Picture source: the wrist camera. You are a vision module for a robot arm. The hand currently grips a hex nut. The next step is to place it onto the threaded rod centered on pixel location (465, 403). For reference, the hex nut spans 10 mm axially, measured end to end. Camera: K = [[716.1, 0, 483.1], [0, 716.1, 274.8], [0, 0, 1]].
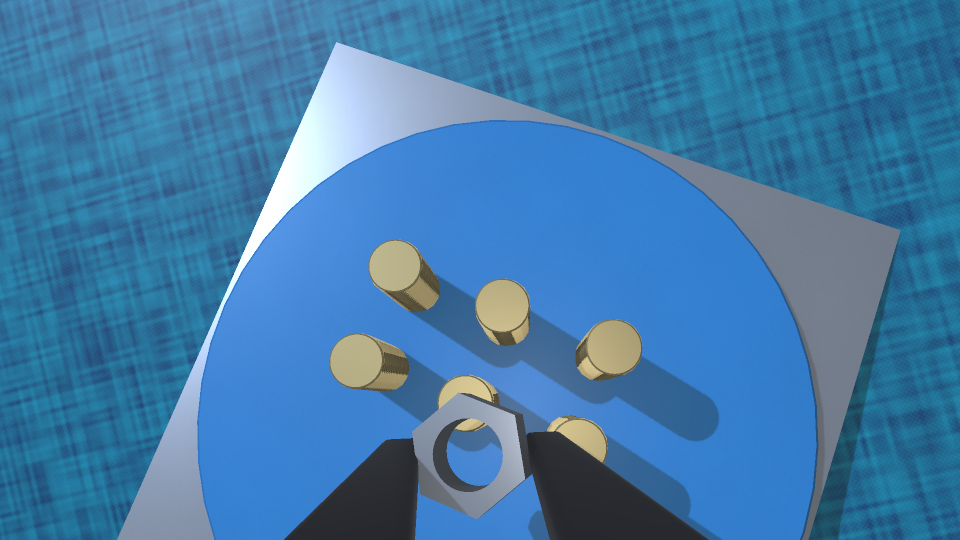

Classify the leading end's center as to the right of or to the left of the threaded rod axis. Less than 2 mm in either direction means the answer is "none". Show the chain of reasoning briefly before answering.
Leading end at [479, 451], threaded rod at [465, 403]
Gap along the axis ≈ 6.7 mm
Pushed straight on, it lands at [481, 449]
Its miss has a component of 16.2 px right
Scale that way ≈ 4.92 px/mm
Offset = 16.2 / 4.92 = 3.3 mm
So: Right
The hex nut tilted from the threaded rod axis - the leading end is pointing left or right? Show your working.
Leading end at [479, 451]
10 mm back along its center line: [467, 454]
If it were straight, that would be at [475, 454]
The difference has a component of 7.6 px left
At about 5.58 px/mm, that's 7.6 / 5.58 = 1.4 mm
Its back end leans asin(1.4 / 10) = 8° that way, so its leading end points right
So: Right
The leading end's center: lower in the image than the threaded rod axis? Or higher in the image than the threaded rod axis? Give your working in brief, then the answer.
Leading end at [479, 451], threaded rod at [465, 403]
Gap along the axis ≈ 6.7 mm
Pushed straight on, it lands at [481, 449]
Its miss has a component of 45.9 px toward the bottom of the picture
Scale that way ≈ 5.04 px/mm
Offset = 45.9 / 5.04 = 9.1 mm
So: Lower
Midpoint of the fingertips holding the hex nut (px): [472, 445]
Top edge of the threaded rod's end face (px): [465, 374]
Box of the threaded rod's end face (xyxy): [437, 374, 493, 432]
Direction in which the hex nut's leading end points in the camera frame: [0.20, 0.17, 0.96]
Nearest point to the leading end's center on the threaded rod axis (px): [462, 403]
